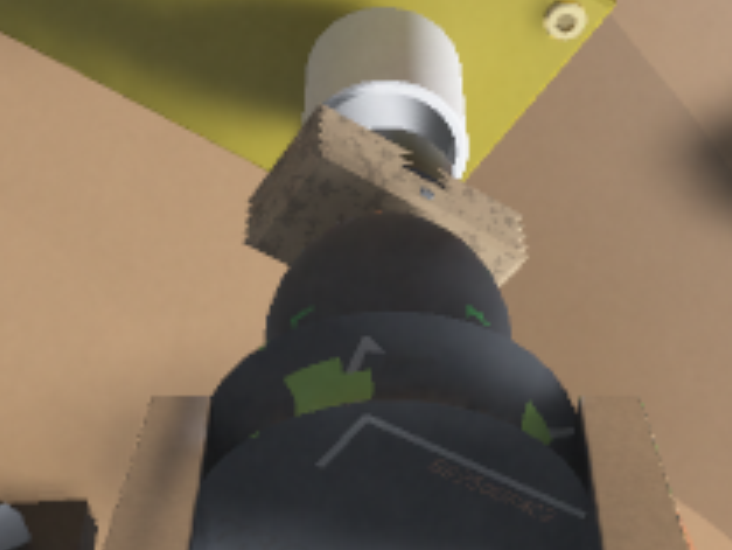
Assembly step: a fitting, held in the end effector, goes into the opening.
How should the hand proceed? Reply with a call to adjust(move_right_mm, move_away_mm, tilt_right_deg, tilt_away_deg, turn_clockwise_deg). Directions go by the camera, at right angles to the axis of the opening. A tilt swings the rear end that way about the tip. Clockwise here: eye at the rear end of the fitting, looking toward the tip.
adjust(-0.1, -0.1, 0, 0, 0)

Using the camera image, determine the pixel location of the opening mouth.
(384, 154)

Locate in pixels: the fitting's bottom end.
(385, 182)

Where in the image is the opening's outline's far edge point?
(385, 211)

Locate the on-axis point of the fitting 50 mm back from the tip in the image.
(389, 456)

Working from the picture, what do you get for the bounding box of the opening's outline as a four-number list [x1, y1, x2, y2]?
[313, 92, 456, 211]

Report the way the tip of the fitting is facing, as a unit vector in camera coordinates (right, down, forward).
[-0.01, -0.70, 0.71]

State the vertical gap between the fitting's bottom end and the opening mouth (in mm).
7 mm

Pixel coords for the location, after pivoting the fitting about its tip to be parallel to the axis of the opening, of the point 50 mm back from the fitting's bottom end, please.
(389, 456)

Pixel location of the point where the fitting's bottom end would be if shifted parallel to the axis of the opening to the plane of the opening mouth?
(385, 154)
